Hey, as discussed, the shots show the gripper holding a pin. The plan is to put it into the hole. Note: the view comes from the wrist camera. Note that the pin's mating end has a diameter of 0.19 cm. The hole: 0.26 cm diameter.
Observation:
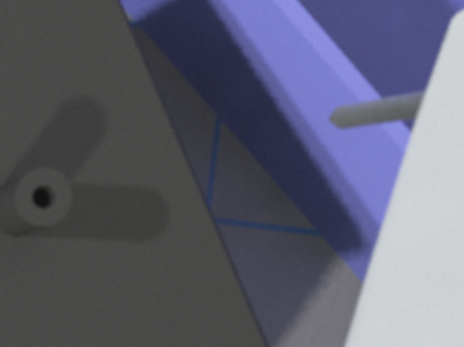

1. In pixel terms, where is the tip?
[330, 119]
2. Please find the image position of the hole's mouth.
[43, 196]
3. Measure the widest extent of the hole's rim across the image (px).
24 px
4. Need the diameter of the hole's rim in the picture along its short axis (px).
23 px
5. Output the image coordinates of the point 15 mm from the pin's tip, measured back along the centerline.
[399, 108]
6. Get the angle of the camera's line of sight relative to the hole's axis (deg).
15°
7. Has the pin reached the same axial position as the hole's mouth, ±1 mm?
No
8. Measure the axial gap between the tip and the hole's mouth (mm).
66.2 mm
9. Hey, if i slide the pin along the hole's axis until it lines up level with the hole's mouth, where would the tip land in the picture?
[105, 203]
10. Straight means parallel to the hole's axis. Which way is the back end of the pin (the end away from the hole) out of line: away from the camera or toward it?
Toward it
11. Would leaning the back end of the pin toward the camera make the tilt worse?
Yes
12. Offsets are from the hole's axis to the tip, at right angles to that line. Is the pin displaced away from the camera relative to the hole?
Yes
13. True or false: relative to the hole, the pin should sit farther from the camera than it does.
False
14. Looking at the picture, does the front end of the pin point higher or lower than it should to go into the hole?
higher
